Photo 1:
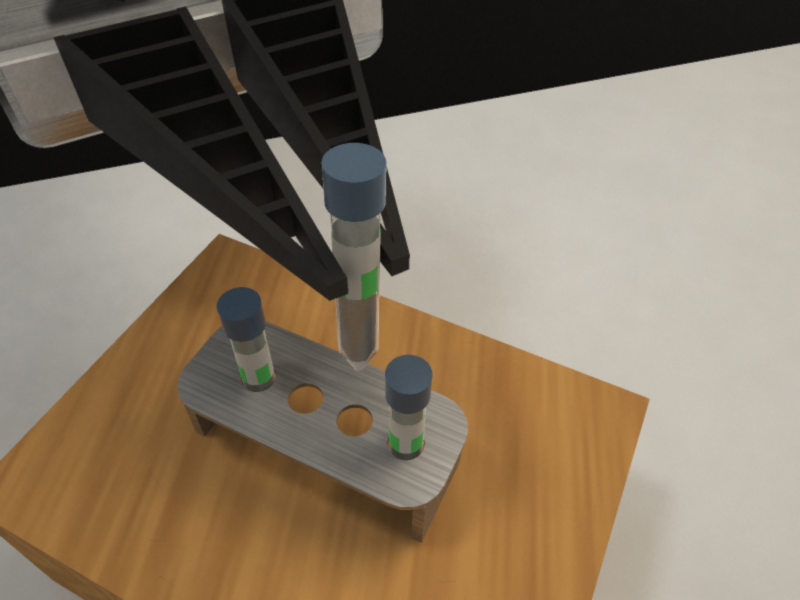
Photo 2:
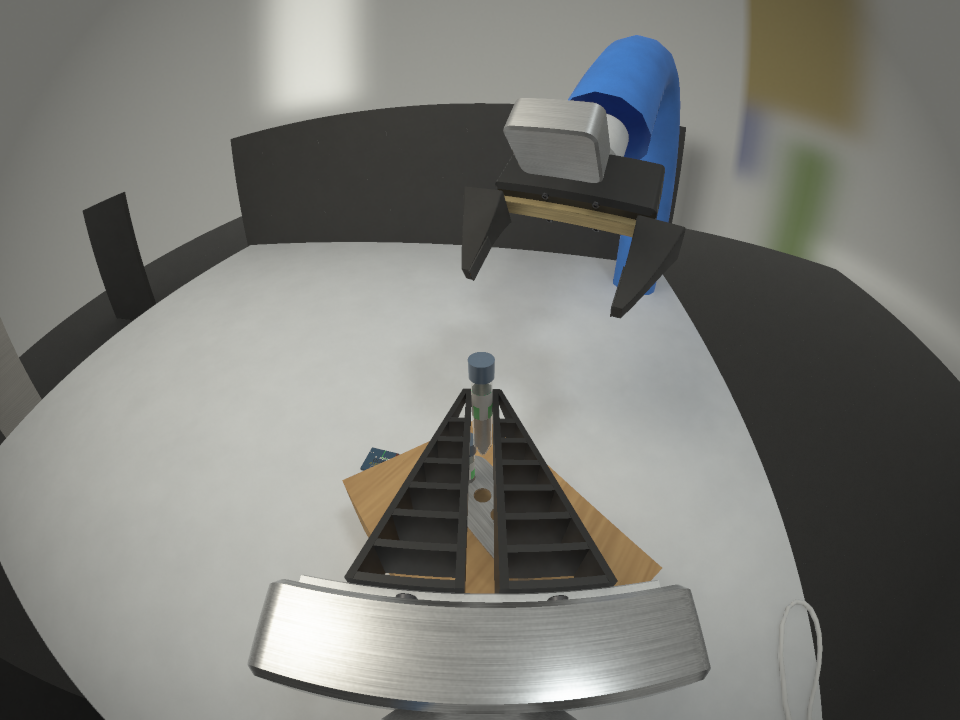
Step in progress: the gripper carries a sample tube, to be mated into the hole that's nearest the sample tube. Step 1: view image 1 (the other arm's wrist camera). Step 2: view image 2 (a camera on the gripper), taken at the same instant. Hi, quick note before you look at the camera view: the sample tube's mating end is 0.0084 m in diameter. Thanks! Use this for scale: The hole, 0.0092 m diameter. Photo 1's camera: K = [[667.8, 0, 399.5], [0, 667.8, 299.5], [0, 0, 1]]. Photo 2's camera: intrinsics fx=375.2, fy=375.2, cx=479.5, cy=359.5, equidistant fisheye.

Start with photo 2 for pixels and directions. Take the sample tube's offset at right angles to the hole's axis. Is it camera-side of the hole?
No.

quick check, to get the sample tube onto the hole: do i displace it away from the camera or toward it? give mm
toward the camera, 4 mm

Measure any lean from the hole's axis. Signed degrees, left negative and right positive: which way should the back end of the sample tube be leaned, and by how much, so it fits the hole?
+2°
